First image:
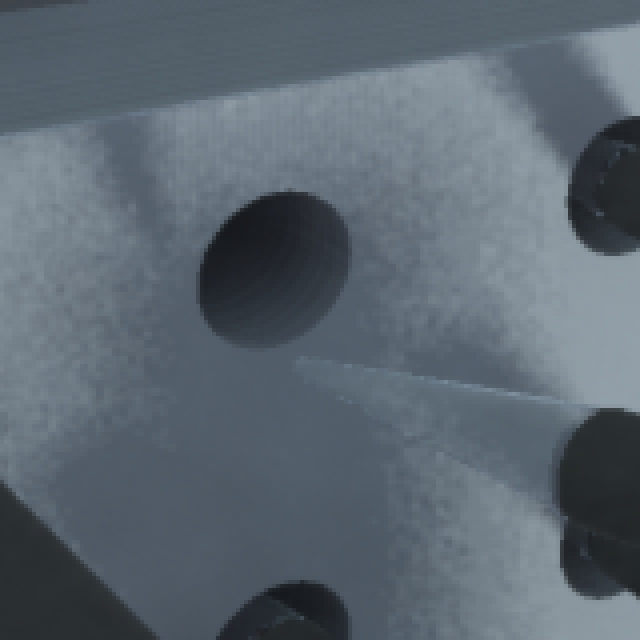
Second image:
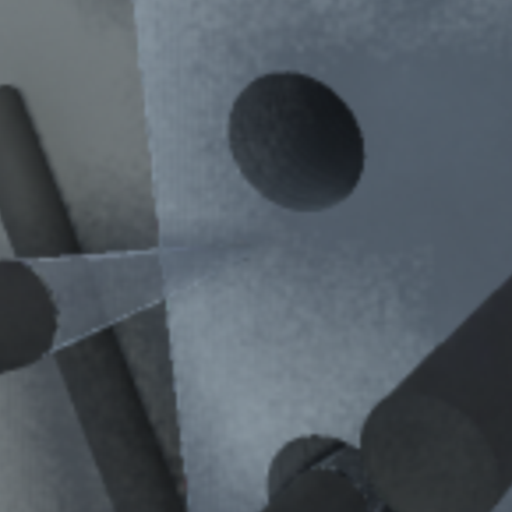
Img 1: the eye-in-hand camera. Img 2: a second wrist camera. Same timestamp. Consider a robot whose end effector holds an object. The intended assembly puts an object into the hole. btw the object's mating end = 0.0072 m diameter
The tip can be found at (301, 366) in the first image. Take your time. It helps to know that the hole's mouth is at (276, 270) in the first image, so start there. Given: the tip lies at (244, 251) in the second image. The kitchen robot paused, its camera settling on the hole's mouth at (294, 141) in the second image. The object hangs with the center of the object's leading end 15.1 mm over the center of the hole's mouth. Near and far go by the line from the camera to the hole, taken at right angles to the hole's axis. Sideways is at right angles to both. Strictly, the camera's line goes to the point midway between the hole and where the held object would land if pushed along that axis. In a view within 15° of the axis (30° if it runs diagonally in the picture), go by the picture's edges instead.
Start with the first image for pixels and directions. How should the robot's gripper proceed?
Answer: Swing the object's back end 10 deg toward the bottom of the picture, pivoting on its tip. Shift the object 4.7 mm toward the top of the picture and 3.2 mm away from the viewer. Then guide it straight in.
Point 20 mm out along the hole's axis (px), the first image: (402, 354)
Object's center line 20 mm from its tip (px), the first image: (477, 425)
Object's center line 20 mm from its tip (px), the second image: (108, 287)
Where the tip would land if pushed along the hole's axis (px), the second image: (314, 202)
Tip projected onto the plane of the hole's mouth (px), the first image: (209, 301)
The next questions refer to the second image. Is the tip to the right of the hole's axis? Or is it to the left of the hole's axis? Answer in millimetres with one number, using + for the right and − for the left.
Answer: 2.0
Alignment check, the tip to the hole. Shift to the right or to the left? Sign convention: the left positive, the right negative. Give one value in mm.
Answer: 2.0
